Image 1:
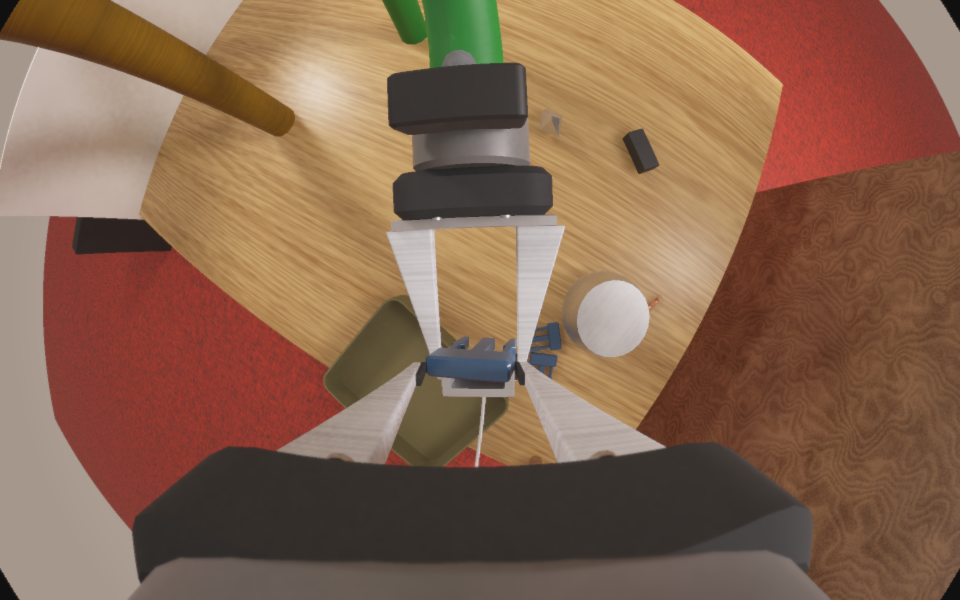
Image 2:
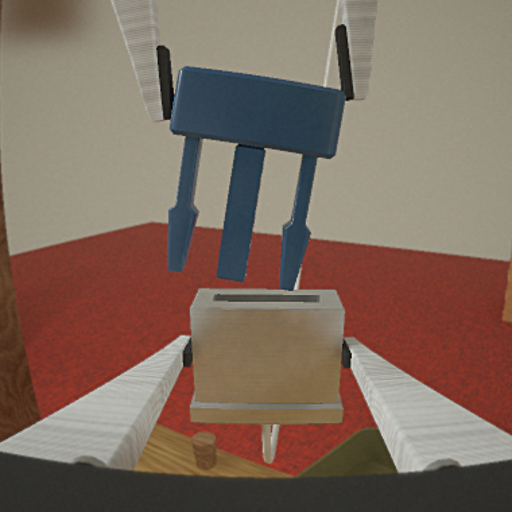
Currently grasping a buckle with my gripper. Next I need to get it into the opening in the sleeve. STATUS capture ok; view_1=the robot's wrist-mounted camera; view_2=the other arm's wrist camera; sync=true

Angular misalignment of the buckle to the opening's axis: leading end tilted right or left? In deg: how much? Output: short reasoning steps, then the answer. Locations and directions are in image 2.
Leading end at [231, 277]
30 mm back along its center line: [253, 136]
If it were straight, that would be at [230, 134]
The difference has a component of 22.9 px right
At about 4.94 px/mm, that's 22.9 / 4.94 = 4.6 mm
Its rear end leans asin(4.6 / 30) = 9° that way, so its leading end points left
=> 9° left

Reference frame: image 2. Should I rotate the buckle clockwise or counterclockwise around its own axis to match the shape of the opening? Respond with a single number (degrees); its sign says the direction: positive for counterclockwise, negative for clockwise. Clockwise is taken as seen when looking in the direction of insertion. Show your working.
Across its leading end, its midline runs from [170, 266] to [293, 287]
Matched to the opening, that would run from [170, 267] to [293, 286]
So it's rolled about 1° clockwise
=> 1

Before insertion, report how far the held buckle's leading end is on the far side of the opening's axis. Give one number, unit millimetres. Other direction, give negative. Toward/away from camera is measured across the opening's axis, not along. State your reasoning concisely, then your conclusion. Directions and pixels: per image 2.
Image 2: leading end at [231, 277], opening at [267, 298]
Image 1: leading end at [489, 343], opening at [477, 383]
Let g be the gap along the axis, d the offset away from image 2's camera, and s the offset to the right in image 2
s ≈ -8.7 mm
In image 2 it looks 4.4 mm out along the axis: 0.94 g + 0.33 d + 0.01 s = 4.4
In image 1 it looks -20.8 mm out along the axis: 0.36 g + 0.89 d + 0.27 s = -20.8
Solving: g = 14.0 mm, d = -26.4 mm
=> -26.4

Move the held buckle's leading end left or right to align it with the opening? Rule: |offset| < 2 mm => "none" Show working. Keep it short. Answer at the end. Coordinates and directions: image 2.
Leading end at [231, 277], opening at [267, 298]
Gap along the axis ≈ 13.9 mm
Pushed straight in, it lands at [232, 336]
Its miss has a component of 35.0 px left
Scale that way ≈ 4.0 px/mm
Offset = 35.0 / 4.0 = 8.8 mm
=> Right
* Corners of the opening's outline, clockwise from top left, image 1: [450, 378], [504, 378], [505, 388], [450, 388]
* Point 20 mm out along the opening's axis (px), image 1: [474, 397]
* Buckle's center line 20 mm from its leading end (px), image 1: [479, 354]
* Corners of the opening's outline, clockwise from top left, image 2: [214, 293], [320, 294], [323, 302], [211, 301]
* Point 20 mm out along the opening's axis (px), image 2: [268, 227]
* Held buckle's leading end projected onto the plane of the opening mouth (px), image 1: [490, 336]

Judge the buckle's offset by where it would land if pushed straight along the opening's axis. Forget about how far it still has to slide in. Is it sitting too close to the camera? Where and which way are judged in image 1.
Yes

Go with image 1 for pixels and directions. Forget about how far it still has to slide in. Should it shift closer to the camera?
No
